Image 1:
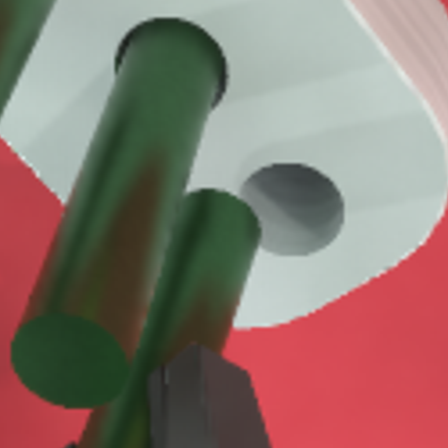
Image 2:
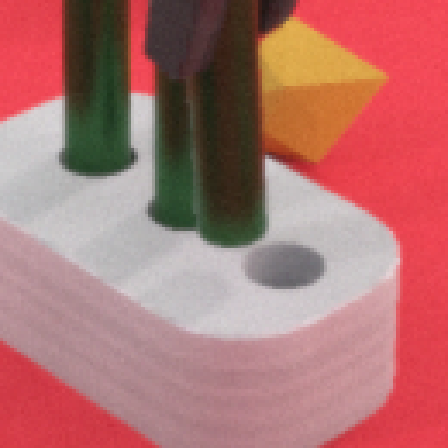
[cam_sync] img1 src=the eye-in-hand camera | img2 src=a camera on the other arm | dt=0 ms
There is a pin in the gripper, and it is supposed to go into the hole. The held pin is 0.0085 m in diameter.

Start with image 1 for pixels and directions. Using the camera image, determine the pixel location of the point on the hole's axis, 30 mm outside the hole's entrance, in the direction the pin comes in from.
(242, 419)

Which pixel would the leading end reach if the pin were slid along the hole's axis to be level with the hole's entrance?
(223, 197)

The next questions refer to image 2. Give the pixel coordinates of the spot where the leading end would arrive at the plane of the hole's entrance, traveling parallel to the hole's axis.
(232, 263)

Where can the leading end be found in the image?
(232, 227)

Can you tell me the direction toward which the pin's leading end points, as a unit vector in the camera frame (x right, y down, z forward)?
[0.02, 0.89, 0.46]

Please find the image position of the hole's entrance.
(284, 265)

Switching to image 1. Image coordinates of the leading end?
(214, 228)

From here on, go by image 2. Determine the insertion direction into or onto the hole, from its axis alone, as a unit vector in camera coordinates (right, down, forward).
[-0.04, 0.91, 0.42]

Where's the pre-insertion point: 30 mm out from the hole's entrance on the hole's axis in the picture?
(289, 44)

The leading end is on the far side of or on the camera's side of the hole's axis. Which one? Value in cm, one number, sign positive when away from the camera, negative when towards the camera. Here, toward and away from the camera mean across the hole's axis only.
0.0

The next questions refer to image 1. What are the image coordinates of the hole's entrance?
(289, 210)

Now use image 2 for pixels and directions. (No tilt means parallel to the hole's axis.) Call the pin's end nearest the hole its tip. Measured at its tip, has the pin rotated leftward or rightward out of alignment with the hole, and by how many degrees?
Rightward, 3°

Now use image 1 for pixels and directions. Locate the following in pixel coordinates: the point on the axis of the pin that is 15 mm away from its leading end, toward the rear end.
(176, 333)

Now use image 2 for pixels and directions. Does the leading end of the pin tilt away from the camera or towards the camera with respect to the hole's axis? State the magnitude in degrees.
3° away

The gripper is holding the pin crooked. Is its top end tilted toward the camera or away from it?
toward

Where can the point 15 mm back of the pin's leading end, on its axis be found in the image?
(226, 120)
